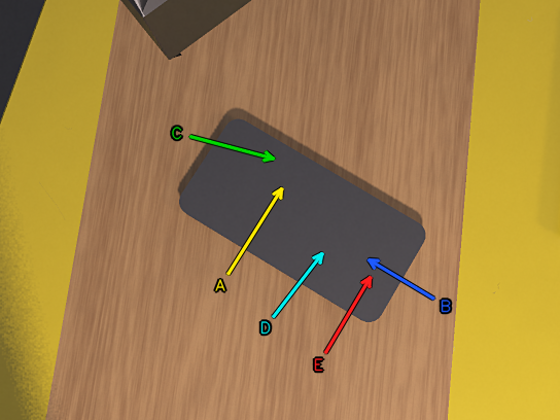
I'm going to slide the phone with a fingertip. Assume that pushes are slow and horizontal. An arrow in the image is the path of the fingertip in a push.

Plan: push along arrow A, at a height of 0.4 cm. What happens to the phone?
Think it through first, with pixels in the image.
The push goes from (228, 273) to (281, 189).
In the image, it goes mostly up.
The center of mass is at (302, 219).
The push's line passes left of the center of mass.
Pushing up, left of the center of mass, turns it clockwise.
Answer: It slides, and turns clockwise by about 35° (seen from above).
